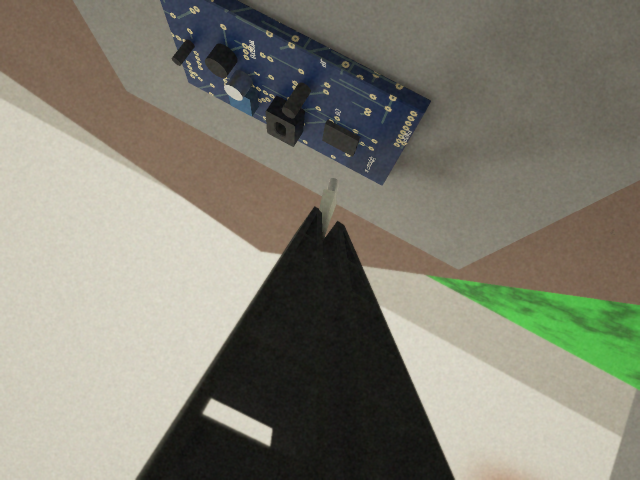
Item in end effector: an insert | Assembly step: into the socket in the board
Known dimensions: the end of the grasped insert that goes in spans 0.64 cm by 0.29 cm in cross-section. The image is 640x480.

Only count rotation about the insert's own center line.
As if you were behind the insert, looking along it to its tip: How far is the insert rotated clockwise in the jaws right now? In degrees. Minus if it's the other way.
-26
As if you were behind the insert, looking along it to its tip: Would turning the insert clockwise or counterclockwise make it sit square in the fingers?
Clockwise
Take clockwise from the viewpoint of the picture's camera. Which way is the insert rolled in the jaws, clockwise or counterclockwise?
Counterclockwise
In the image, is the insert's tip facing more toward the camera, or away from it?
Away
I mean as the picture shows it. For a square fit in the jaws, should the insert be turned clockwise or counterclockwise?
Clockwise
